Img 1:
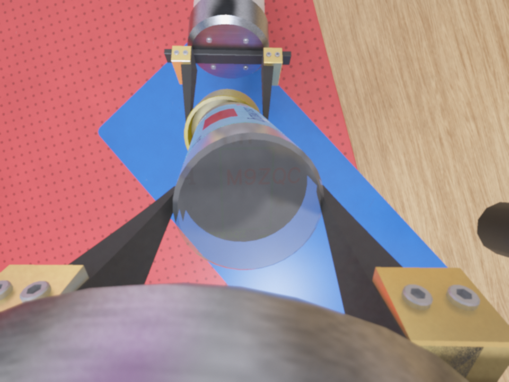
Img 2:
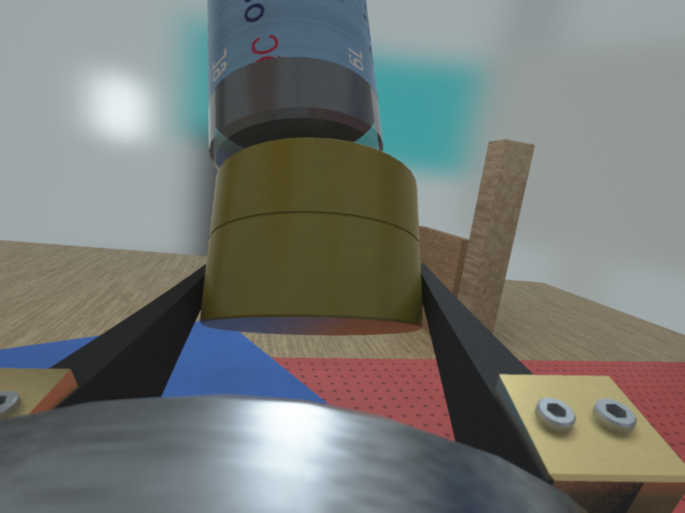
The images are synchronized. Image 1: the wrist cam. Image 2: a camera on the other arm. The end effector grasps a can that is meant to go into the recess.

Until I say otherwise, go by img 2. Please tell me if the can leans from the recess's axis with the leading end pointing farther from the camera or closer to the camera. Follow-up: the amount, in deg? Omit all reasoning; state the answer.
farther, 3°

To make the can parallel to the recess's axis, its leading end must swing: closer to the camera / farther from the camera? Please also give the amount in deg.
closer, 3°
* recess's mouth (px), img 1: x=225, y=138
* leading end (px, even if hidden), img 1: x=233, y=141
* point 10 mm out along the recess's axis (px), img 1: x=224, y=141
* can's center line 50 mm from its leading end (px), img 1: x=237, y=159
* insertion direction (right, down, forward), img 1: [-0.03, -0.44, 0.90]
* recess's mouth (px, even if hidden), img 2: x=318, y=192
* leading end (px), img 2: x=299, y=163
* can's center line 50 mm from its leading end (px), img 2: x=291, y=41
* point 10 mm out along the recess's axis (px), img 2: x=319, y=166
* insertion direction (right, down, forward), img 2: [-0.01, 0.96, -0.27]
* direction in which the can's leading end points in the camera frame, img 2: [0.09, 0.97, -0.21]
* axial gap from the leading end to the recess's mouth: 11 mm
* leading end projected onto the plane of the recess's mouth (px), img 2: x=297, y=192
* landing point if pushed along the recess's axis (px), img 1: x=233, y=137

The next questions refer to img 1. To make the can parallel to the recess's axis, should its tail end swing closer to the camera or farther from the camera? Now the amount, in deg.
farther, 4°

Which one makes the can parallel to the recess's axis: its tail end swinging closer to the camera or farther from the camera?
farther
